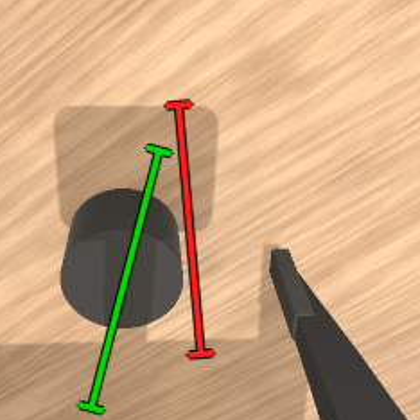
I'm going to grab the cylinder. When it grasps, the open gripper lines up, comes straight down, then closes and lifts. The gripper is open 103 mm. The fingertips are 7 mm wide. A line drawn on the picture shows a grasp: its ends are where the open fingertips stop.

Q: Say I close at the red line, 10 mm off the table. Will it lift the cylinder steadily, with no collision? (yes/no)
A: no
